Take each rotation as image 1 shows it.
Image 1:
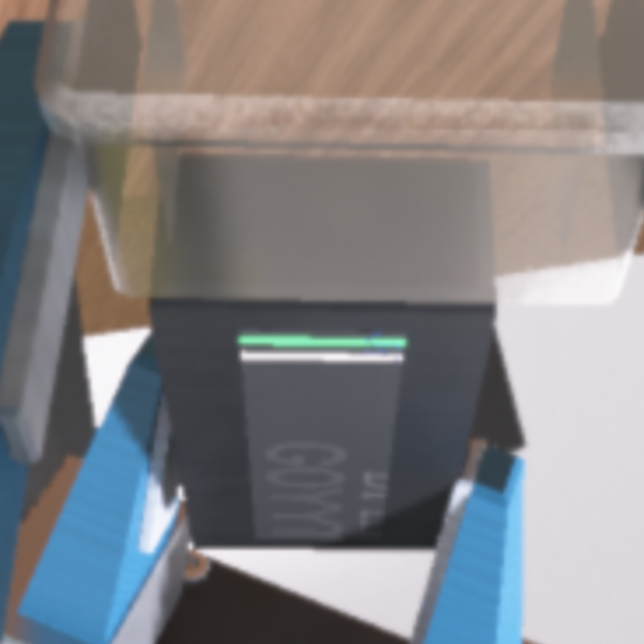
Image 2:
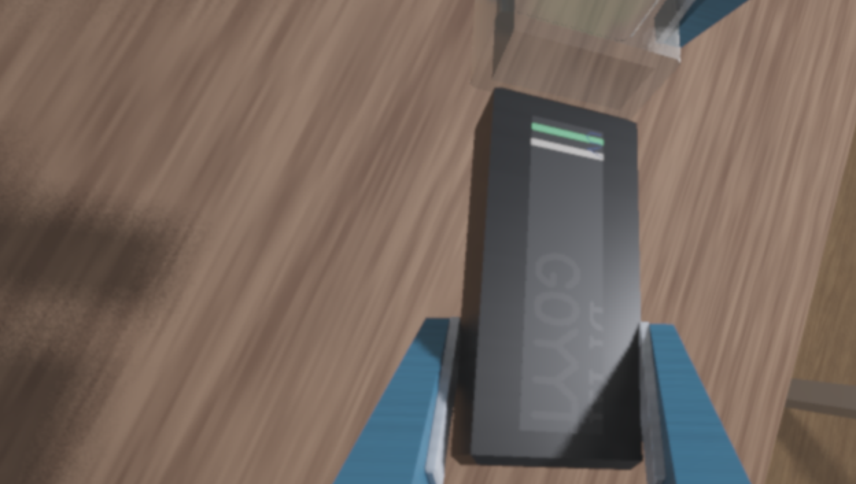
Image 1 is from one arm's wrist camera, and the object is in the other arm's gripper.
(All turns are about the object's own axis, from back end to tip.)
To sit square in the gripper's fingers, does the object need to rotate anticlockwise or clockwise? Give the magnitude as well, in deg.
Clockwise, 21 deg
